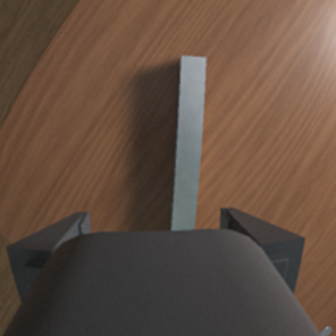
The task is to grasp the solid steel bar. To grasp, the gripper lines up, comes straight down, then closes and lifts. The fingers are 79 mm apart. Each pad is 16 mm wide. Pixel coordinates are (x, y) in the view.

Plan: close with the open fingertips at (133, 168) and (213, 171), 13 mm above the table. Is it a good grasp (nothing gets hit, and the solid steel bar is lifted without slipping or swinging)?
Yes.
